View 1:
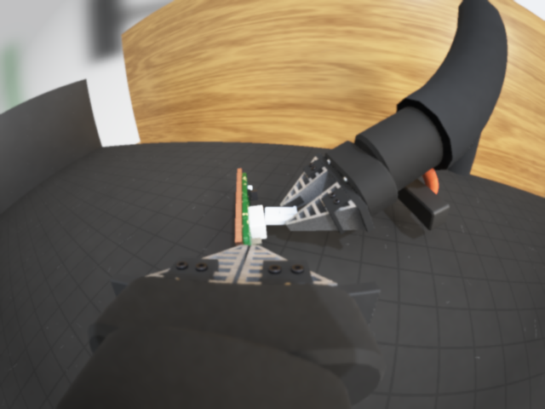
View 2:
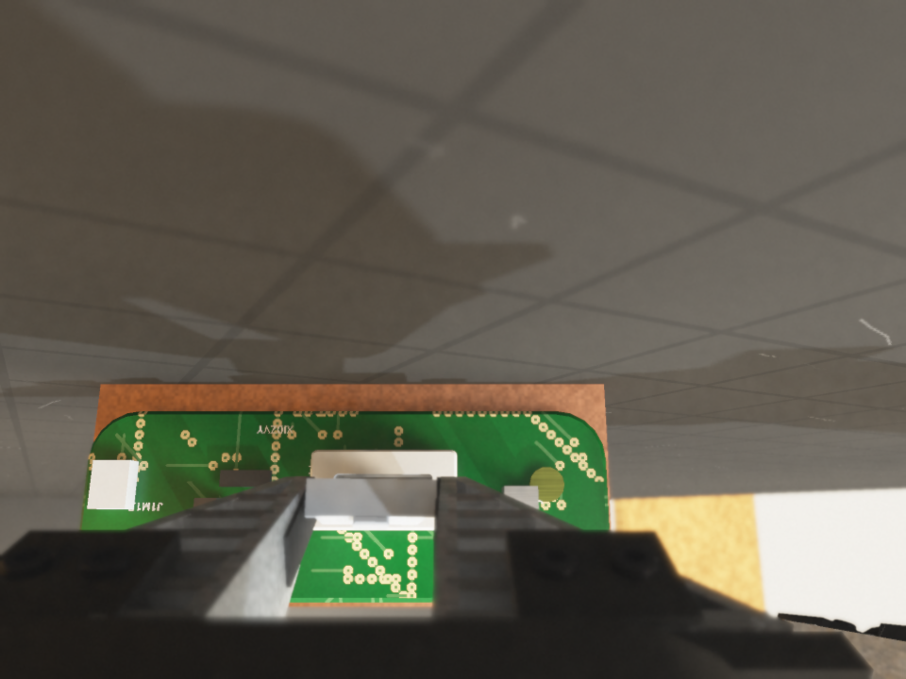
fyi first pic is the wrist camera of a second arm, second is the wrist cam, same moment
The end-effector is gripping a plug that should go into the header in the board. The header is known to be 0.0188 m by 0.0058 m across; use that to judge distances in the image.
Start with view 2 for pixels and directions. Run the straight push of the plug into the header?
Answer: No. Tilt the plug's back end 7° left and 3° toward the bottom of the picture, pivoting on its leading end. Move the plug 0.2 cm right and 0.4 cm toward the top of the picture. Then slide it straight in.

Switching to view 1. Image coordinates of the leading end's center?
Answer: (265, 215)

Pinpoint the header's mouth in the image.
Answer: (264, 221)

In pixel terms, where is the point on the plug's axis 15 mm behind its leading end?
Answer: (283, 215)

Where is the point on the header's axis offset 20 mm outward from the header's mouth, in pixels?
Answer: (287, 218)

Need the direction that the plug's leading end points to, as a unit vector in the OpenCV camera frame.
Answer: [-1.00, 0.01, 0.00]

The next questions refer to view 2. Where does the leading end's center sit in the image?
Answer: (370, 510)

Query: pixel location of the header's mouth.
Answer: (383, 489)

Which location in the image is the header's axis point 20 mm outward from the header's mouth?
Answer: (371, 483)

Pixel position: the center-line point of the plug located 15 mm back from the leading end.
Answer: (371, 504)

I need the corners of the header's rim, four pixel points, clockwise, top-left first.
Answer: (333, 473), (432, 473), (432, 504), (332, 504)

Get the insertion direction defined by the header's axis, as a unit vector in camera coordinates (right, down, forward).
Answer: [0.00, 0.25, 0.97]

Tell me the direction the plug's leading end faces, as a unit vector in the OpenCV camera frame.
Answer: [-0.12, 0.30, 0.95]

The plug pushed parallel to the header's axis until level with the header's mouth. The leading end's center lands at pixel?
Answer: (371, 510)

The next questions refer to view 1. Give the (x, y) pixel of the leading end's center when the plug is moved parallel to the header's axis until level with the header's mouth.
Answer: (263, 216)
